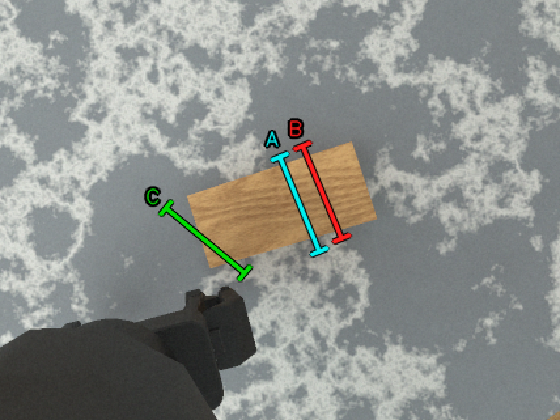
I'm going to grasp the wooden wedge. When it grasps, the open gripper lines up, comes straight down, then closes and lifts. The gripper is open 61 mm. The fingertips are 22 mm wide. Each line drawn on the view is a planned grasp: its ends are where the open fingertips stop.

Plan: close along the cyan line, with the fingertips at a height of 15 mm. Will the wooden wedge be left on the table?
No.
